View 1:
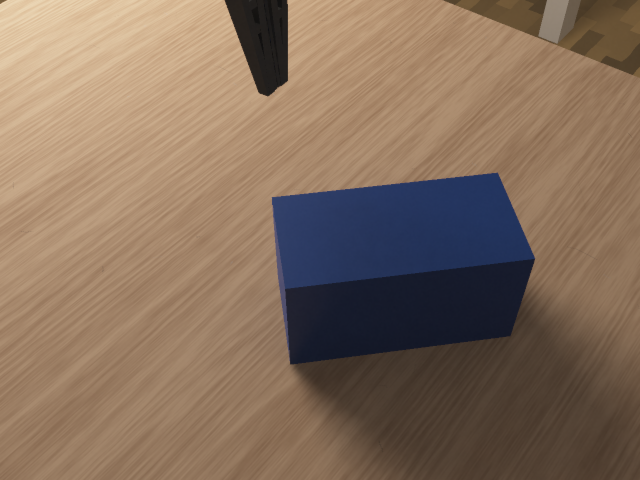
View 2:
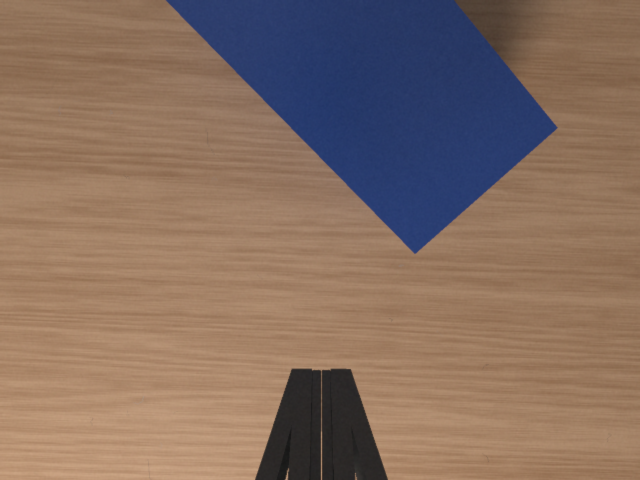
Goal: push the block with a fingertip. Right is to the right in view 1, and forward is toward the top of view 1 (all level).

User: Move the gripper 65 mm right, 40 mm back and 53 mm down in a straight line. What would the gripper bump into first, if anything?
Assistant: The block
